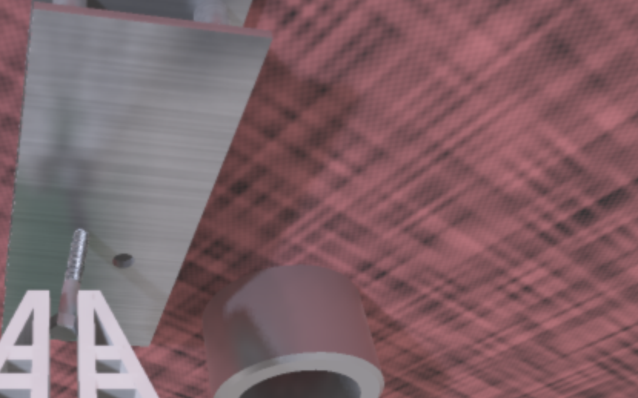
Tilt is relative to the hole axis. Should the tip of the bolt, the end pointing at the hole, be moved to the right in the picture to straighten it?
No
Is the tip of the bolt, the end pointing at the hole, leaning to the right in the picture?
Yes
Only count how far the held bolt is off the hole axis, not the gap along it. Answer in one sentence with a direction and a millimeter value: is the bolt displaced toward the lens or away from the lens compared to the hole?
It is displaced 8.0 mm toward the lens.
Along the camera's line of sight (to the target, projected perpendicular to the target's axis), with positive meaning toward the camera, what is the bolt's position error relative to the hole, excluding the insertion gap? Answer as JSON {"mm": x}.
{"mm": 8.0}
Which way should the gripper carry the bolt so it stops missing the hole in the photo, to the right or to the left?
It should carry it to the right.
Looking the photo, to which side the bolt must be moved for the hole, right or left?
Right
